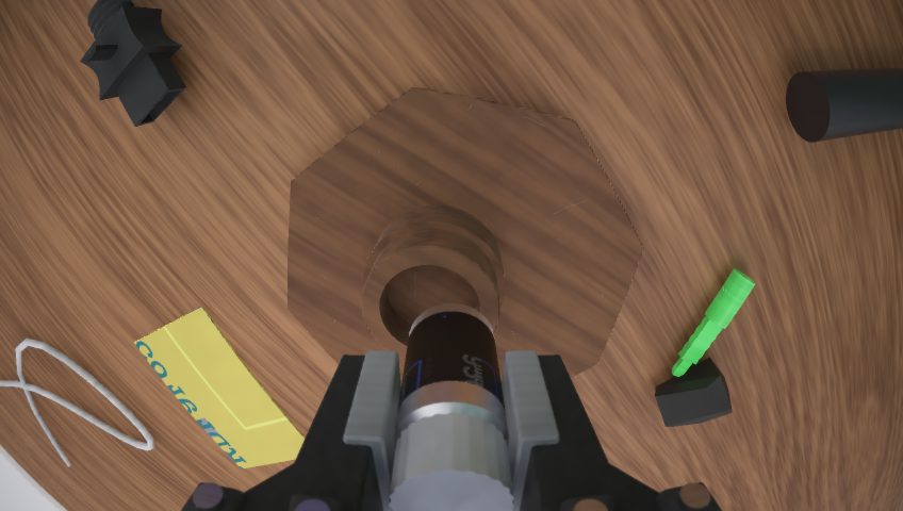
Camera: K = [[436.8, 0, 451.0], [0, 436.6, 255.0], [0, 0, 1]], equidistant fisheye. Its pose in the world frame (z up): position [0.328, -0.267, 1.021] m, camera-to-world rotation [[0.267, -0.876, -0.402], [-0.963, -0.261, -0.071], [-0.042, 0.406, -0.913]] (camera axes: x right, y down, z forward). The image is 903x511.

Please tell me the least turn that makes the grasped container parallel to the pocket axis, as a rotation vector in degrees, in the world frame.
[-2, -1, 0]
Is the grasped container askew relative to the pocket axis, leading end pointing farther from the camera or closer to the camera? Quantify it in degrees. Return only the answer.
farther, 1°
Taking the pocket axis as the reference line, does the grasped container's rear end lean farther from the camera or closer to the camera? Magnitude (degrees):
closer, 1°
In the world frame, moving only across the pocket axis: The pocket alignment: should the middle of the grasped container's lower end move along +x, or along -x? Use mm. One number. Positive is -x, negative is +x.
-1
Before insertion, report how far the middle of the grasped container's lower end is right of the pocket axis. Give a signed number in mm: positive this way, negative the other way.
6
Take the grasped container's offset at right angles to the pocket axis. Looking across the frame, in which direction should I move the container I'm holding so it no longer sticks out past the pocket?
To the left.
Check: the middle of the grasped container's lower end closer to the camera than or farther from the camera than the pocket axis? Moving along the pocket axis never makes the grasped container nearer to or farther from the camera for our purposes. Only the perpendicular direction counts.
farther
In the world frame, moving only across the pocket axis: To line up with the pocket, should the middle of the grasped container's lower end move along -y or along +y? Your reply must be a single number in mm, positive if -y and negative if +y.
-6
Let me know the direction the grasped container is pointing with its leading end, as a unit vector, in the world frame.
[-0.03, 0.04, -1.00]
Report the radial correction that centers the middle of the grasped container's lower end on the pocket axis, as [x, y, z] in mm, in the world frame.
[1.2, 6.4, 0.0]
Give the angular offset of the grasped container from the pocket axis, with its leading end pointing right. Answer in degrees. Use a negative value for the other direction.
-2
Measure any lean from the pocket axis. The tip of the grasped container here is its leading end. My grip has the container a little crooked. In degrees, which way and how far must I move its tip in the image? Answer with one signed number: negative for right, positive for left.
-2°
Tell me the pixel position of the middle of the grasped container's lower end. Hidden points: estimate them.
(451, 335)
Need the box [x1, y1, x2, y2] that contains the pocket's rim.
[379, 265, 480, 352]
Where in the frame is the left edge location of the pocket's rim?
(379, 304)
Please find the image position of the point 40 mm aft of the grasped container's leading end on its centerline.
(451, 463)
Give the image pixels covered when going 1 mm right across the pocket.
3.9
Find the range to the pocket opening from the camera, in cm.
11.1 cm
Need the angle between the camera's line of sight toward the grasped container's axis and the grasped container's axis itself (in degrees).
34°
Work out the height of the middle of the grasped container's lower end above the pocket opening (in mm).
7 mm
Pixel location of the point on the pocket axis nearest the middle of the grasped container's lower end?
(427, 325)
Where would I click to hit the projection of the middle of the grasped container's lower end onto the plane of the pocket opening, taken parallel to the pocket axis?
(452, 321)
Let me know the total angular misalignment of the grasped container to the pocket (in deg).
3°
